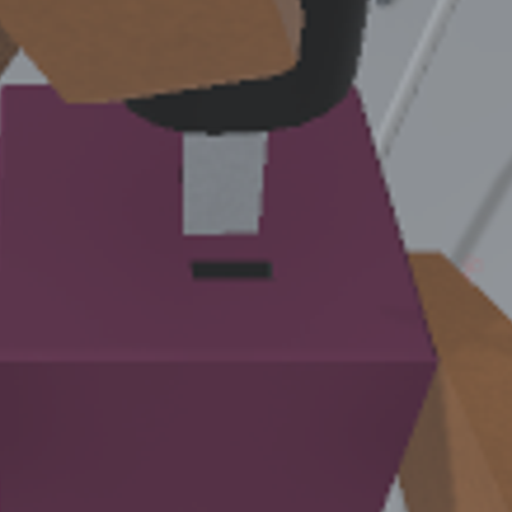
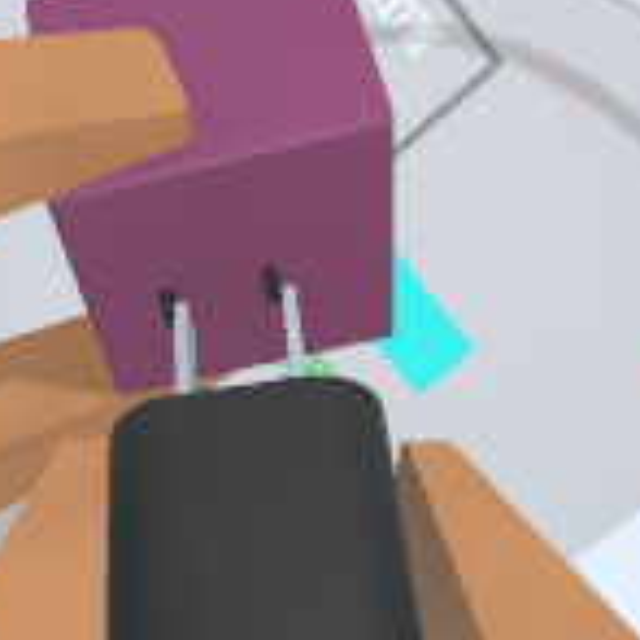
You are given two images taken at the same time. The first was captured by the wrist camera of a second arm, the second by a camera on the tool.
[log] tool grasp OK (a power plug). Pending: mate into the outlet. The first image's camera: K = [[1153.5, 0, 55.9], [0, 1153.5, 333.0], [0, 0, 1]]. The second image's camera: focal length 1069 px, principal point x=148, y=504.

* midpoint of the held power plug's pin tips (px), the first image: x=213, y=177
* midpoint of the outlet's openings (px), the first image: x=224, y=220
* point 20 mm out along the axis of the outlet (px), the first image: x=252, y=27
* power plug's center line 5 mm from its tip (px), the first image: x=215, y=135
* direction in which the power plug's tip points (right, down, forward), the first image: [0.08, 0.60, 0.80]
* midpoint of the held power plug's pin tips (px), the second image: x=237, y=310
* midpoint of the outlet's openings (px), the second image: x=221, y=296
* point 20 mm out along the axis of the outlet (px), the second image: x=247, y=431
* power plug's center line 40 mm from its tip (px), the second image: x=259, y=608
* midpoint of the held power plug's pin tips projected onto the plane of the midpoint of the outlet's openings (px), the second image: x=232, y=287
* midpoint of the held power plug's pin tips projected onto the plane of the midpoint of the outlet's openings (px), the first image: x=209, y=208
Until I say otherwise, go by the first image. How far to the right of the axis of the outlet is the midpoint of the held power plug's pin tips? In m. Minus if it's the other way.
-0.0015
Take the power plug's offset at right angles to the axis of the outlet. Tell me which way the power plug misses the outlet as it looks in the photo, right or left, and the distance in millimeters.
Left, 1.5 millimeters
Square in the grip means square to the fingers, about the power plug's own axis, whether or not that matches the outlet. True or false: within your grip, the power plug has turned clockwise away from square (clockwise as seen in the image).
False
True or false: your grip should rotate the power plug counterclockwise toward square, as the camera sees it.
False
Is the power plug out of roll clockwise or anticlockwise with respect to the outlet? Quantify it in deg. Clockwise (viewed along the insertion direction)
0°
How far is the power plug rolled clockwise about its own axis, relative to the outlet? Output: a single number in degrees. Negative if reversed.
0
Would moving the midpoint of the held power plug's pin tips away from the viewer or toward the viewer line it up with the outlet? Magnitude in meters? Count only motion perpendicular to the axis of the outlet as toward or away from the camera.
toward, 0.0013 m
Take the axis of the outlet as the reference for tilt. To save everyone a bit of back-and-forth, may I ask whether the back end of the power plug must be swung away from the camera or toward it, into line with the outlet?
Away
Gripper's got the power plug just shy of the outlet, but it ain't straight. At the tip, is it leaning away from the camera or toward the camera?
Away
